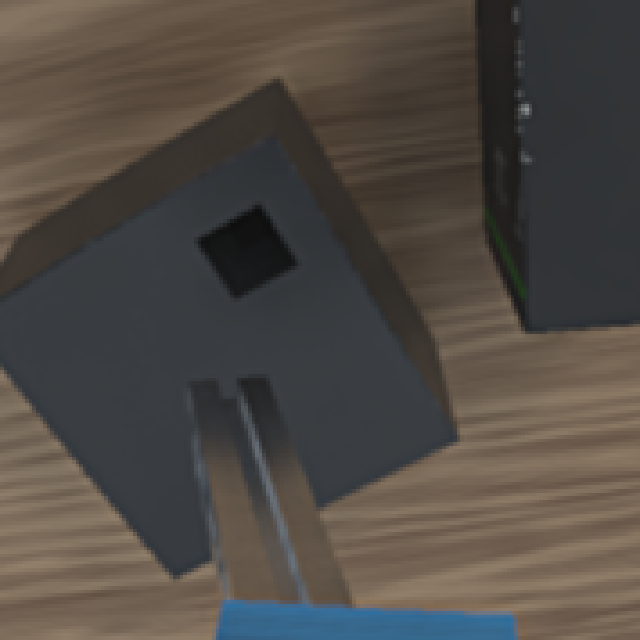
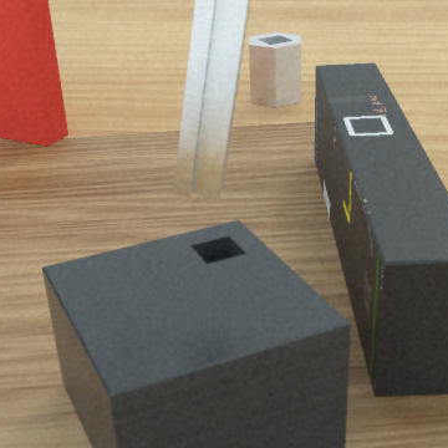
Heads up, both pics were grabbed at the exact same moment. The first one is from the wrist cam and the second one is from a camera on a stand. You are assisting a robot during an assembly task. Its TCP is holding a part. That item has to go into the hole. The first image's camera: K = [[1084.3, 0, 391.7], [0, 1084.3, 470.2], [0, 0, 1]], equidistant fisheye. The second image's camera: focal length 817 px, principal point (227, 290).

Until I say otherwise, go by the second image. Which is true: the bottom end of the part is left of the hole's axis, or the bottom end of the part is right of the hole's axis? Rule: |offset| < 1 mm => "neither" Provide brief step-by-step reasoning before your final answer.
Tip at (198, 190), hole at (218, 249)
Gap along the axis ≈ 22.1 mm
Pushed straight in, it lands at (204, 276)
Its miss has a component of 15.3 px left
Scale that way ≈ 4.12 px/mm
Offset = 15.3 / 4.12 = 3.7 mm
Answer: left

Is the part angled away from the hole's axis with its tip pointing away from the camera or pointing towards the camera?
towards

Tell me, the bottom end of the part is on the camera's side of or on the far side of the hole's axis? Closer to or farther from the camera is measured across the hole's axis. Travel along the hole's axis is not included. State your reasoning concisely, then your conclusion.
The second image: tip at (198, 190), hole at (218, 249)
The first image: tip at (228, 414), hole at (247, 252)
Let g be the gap along the axis, d the offset away from the second image's camera, and s the offset to the right in the second image
s ≈ -3.7 mm
In the second image it looks 13.3 mm out along the axis: 0.88 g + 0.48 d = 13.3
In the first image it looks 20.6 mm out along the axis: 0.37 g - 0.89 d - 0.26 s = 20.6
Solving: g = 22.1 mm, d = -12.9 mm
Answer: camera's side

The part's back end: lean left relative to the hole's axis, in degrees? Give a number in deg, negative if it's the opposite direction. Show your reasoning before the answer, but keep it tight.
Tip at (198, 190)
30 mm back along its center line: (216, 54)
If it were straight, that would be at (189, 54)
The difference has a component of 27.1 px right
At about 4.9 px/mm, that's 27.1 / 4.9 = 5.5 mm
Its back end leans asin(5.5 / 30) = 11° that way, so its tip points left
Answer: -11

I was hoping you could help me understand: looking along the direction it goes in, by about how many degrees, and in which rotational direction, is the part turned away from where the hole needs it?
31° clockwise

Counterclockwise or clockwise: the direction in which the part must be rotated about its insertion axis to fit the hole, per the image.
counterclockwise
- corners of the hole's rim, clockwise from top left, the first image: (194, 240), (260, 203), (299, 265), (234, 300)
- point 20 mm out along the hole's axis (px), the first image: (240, 312)
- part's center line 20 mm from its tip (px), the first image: (250, 491)
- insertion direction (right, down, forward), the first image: [-0.07, -0.55, 0.84]
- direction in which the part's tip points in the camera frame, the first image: [-0.25, -0.47, 0.85]
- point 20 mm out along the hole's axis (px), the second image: (214, 175)
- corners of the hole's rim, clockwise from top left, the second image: (190, 245), (228, 236), (246, 253), (206, 263)
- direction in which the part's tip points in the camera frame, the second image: [-0.14, 0.87, 0.47]
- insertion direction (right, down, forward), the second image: [0.04, 0.85, 0.52]
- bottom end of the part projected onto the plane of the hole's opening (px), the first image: (237, 337)
